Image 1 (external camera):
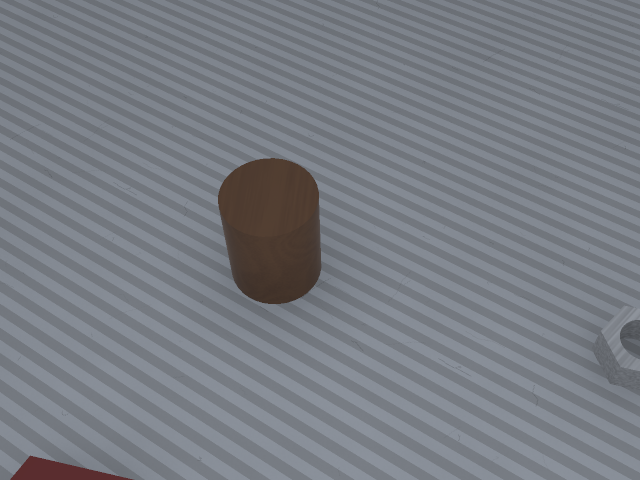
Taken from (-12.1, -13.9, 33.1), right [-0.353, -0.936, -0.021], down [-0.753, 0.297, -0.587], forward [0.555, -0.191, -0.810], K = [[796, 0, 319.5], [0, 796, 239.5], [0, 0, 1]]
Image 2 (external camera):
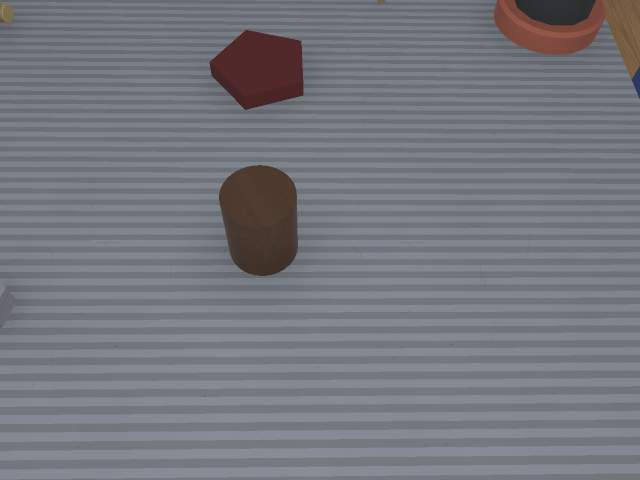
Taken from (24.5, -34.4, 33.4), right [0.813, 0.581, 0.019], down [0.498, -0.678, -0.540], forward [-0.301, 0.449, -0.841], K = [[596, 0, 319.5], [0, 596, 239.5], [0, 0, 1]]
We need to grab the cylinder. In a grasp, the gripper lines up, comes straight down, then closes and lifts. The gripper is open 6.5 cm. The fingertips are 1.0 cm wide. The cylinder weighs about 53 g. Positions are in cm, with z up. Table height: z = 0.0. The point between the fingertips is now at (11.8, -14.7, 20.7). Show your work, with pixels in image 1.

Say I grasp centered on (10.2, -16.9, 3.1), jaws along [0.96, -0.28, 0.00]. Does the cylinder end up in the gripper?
Open fingertips: (225, 184) and (226, 297)
Their height above the table: 3.1 cm
Way in: clear.
The fingers overlap it by 2.5 cm from their tips.
They meet a corner or a slope.
That's too steep for friction to hold.
Answer: No
